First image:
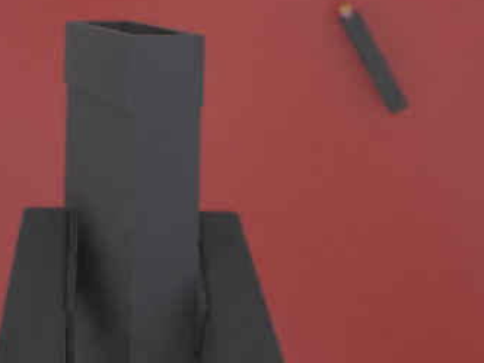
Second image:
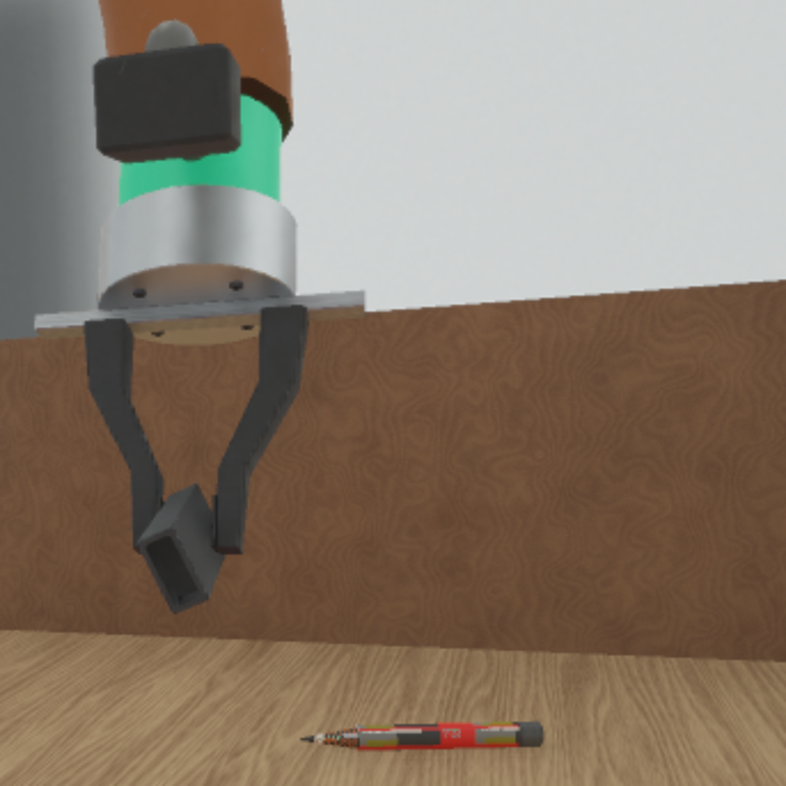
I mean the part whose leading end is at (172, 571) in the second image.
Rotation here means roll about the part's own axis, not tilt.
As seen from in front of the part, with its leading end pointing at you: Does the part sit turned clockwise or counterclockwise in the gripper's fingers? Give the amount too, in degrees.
Counterclockwise, 24°
